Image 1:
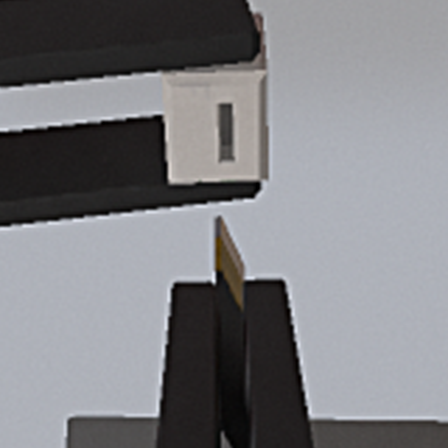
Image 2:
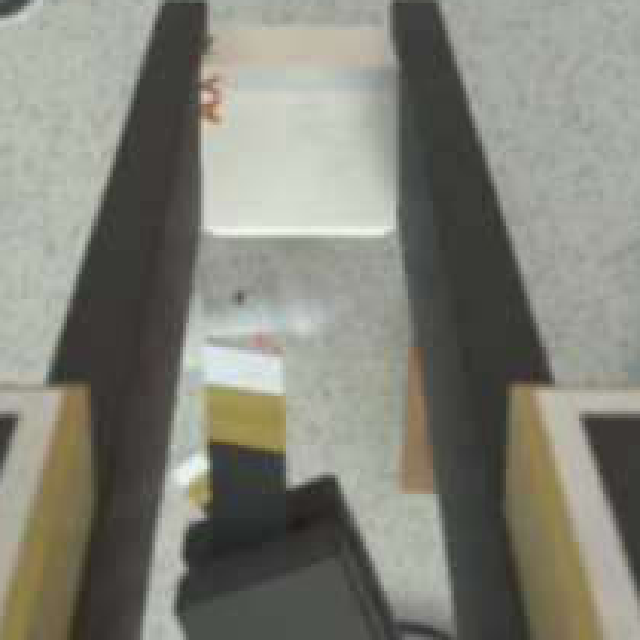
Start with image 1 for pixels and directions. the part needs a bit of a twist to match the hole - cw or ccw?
cw

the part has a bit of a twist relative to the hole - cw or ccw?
ccw

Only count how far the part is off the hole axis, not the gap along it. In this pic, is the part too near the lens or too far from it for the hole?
Too far

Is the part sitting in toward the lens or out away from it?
out

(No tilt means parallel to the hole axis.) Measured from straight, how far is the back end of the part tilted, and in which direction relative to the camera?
2°, toward the camera

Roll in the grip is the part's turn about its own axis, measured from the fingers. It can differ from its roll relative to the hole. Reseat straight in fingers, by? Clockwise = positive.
+19°
